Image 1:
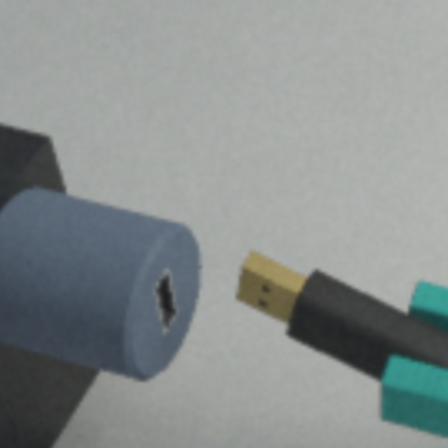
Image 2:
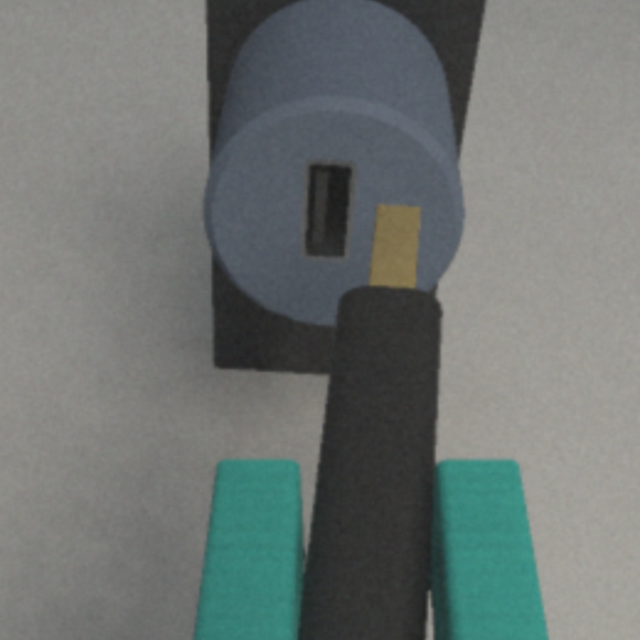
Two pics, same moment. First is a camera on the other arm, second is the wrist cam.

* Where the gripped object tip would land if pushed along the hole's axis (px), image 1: (179, 258)
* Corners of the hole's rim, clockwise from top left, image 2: (309, 163), (352, 166), (344, 257), (304, 255)

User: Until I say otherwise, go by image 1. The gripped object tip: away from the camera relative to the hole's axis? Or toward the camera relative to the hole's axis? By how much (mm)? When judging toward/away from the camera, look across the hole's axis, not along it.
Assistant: Away, 1 mm

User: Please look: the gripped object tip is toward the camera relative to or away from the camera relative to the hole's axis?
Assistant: Away
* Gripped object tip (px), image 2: (396, 245)
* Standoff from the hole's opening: 13 mm
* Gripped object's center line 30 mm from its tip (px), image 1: (384, 343)
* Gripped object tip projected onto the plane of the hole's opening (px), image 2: (393, 183)
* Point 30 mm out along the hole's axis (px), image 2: (320, 374)
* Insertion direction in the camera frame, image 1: [-0.95, -0.25, 0.17]

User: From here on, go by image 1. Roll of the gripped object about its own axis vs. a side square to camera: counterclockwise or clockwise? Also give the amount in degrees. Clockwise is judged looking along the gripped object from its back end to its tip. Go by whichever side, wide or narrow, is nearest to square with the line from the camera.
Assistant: Clockwise, 32.1°
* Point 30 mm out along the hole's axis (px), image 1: (312, 340)

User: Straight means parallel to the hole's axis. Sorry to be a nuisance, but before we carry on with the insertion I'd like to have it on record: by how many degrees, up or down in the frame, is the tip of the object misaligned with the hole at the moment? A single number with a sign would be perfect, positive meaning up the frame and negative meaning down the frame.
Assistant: +11.1°

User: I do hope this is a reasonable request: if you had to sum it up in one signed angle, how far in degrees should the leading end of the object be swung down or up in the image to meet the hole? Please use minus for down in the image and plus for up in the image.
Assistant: -11.1°

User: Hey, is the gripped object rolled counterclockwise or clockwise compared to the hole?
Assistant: Counterclockwise

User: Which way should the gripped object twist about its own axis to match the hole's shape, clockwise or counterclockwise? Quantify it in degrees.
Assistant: Clockwise, 4.5°
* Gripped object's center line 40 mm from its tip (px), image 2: (367, 590)
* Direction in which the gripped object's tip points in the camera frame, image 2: [0.09, -0.83, 0.54]
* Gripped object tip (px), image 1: (243, 275)

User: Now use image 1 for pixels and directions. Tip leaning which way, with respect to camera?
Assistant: Toward the camera.
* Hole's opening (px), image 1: (166, 301)
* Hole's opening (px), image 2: (327, 212)

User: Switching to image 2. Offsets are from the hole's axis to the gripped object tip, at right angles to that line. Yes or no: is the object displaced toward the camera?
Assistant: Yes
